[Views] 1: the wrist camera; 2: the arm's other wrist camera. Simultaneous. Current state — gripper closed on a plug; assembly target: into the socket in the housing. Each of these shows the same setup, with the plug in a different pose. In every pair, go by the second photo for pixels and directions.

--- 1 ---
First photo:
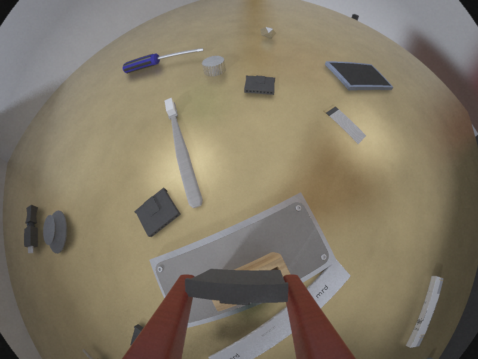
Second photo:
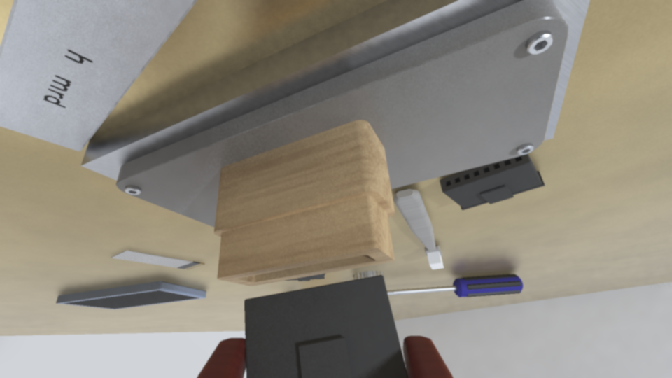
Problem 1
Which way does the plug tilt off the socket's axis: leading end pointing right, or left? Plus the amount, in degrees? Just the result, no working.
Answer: 5.7° left
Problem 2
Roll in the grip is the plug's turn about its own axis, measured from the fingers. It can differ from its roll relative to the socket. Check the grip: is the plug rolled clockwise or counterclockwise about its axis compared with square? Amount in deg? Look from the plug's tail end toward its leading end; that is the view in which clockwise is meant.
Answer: 0.1° counterclockwise
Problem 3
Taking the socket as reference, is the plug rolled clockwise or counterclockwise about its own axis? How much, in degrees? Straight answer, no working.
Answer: 24.9° clockwise
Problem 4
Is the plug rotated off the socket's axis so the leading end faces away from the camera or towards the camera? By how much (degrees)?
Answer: 3.6° away
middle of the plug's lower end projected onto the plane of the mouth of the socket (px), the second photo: (314, 274)
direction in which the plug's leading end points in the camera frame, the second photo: [-0.17, -0.85, 0.49]

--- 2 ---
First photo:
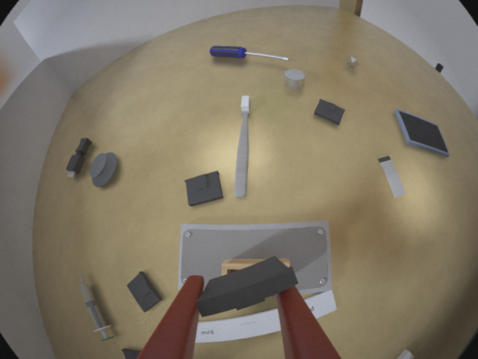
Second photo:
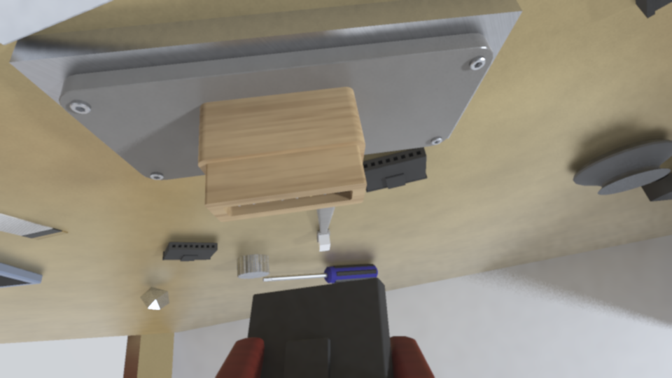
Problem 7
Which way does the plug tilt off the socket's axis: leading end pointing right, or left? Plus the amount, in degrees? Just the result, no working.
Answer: 8.5° right
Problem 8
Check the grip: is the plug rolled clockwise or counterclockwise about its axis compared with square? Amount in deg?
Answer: 21.3° counterclockwise
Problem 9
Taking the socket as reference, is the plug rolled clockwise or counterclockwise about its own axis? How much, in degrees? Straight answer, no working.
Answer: 21.3° counterclockwise
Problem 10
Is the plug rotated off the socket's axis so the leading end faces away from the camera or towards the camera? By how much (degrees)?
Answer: 9.1° away
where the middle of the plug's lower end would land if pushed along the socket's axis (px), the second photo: (306, 205)
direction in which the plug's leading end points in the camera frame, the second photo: [-0.01, -0.83, 0.56]

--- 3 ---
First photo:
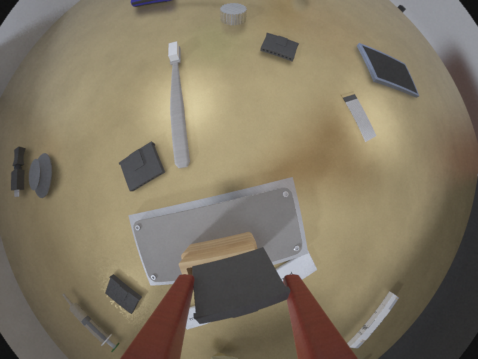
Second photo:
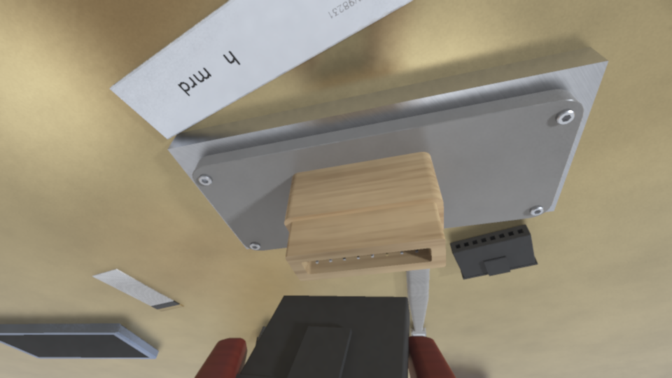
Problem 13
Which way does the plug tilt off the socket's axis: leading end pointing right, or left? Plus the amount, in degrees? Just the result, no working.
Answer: 10.9° right
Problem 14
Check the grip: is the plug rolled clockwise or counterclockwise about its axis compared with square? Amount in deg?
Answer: 9.9° counterclockwise
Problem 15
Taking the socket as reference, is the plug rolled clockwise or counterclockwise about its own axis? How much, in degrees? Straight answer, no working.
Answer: 0.4° clockwise
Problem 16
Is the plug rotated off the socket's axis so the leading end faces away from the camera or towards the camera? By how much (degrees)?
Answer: 23.8° away
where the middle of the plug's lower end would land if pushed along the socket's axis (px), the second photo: (344, 275)
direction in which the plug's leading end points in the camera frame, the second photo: [0.23, -0.37, 0.90]

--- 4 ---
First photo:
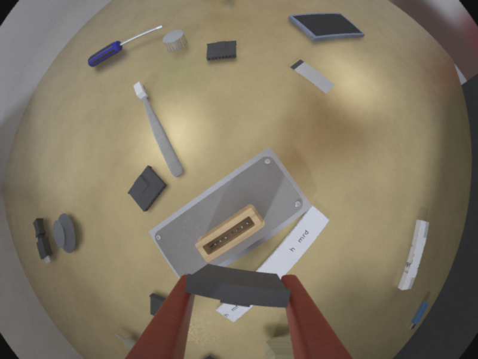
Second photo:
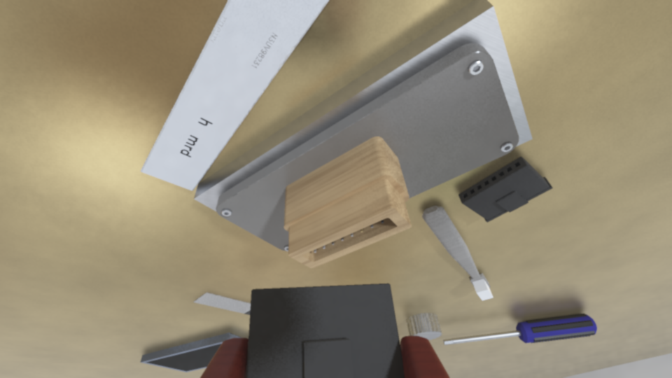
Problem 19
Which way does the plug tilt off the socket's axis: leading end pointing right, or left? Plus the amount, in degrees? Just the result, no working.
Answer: 0.0°
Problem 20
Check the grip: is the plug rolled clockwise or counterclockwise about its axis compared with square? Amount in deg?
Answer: 8.3° clockwise
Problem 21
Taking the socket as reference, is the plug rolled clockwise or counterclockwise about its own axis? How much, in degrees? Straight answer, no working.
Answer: 42.4° clockwise
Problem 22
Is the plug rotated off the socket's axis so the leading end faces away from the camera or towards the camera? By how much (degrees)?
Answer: 9.6° towards
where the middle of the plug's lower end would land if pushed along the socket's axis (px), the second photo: (318, 216)
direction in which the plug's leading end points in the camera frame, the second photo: [-0.08, -0.85, 0.52]

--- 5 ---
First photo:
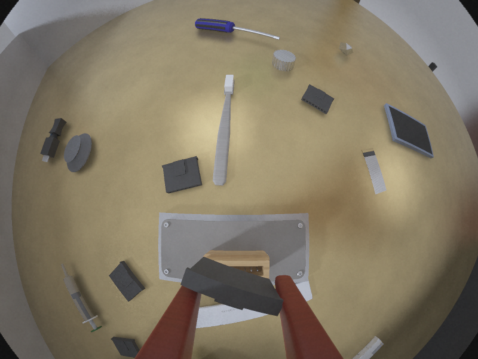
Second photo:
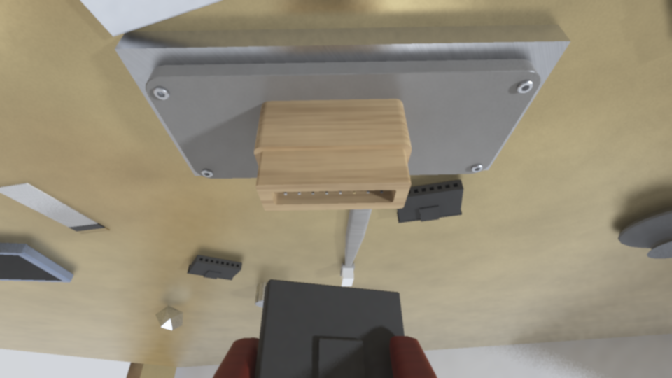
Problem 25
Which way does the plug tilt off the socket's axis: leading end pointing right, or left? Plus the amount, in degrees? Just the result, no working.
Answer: 0.5° right
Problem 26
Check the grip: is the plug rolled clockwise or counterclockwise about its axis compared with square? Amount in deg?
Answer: 19.9° clockwise
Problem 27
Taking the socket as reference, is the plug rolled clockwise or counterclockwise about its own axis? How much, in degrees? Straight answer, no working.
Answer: 19.9° clockwise
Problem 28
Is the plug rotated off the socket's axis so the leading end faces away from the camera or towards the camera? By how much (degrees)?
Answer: 0.4° away
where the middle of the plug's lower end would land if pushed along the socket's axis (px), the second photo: (333, 206)
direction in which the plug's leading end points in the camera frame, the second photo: [-0.01, -0.83, 0.56]

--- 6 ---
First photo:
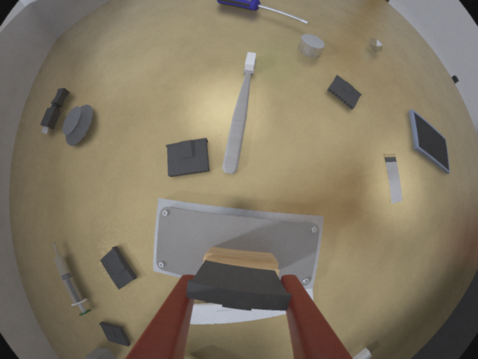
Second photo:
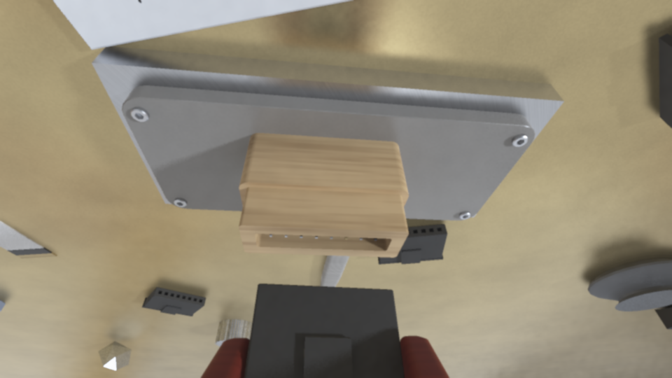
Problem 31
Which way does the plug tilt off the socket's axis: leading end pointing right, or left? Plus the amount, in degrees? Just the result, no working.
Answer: 0.1° right
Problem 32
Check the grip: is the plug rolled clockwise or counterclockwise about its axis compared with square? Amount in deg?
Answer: 9.2° clockwise
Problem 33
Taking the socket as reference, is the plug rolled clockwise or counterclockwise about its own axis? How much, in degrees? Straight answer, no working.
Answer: 2.8° clockwise
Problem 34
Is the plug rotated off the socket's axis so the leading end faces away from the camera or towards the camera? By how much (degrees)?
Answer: 1.0° away
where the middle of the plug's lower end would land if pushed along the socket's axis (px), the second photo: (326, 256)
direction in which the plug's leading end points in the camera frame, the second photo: [-0.02, -0.77, 0.64]
